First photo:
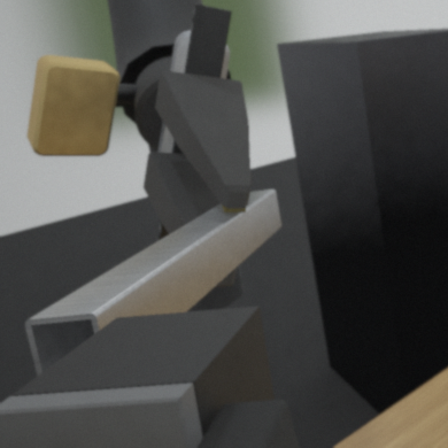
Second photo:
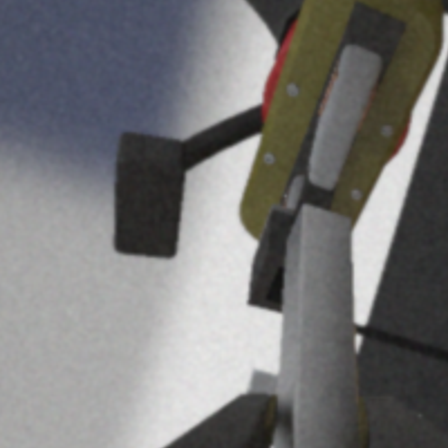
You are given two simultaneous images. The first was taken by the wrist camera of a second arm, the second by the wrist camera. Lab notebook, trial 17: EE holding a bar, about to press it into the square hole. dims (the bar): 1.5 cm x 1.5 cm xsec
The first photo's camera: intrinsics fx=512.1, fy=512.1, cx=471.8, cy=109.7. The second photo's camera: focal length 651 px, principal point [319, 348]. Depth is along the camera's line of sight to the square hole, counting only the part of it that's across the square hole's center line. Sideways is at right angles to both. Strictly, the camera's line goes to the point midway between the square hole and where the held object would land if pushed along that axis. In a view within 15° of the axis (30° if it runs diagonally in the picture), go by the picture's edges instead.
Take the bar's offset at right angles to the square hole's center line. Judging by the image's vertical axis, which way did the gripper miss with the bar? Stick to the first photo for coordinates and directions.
Up
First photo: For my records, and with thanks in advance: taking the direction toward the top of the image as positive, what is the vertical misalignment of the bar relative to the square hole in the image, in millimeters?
+21.0 mm
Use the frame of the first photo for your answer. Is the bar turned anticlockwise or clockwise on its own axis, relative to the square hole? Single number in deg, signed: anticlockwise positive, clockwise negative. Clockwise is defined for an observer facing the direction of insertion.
-1
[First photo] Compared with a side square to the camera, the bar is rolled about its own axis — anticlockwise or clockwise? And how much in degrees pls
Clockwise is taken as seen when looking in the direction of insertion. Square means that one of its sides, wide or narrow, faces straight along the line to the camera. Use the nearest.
anticlockwise, 29°
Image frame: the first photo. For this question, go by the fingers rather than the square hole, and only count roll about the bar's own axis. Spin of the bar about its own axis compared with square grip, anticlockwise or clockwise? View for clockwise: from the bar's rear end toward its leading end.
clockwise
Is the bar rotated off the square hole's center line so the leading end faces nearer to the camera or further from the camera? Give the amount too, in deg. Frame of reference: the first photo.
0°
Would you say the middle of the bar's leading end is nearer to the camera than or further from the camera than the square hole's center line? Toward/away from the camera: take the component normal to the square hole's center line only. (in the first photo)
further
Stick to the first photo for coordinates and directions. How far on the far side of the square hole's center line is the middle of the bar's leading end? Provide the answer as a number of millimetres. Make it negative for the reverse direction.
24.0
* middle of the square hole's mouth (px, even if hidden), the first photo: [201, 378]
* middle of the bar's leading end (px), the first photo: [67, 351]
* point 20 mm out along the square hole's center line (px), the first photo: [250, 319]
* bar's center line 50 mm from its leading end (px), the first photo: [203, 251]
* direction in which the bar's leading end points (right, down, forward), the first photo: [-0.03, 0.13, -0.99]
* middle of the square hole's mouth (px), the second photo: [295, 289]
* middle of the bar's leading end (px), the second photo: [319, 231]
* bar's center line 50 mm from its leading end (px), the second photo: [316, 363]
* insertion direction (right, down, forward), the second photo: [0.01, -0.75, 0.66]
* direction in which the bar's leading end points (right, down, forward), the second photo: [0.01, -0.75, 0.66]
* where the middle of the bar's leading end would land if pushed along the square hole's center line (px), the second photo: [319, 214]
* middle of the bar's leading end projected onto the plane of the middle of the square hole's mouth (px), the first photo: [32, 376]
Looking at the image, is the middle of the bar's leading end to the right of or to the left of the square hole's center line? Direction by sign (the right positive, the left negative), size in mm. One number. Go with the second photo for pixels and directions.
6.8
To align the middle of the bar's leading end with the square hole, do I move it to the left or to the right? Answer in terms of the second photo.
left
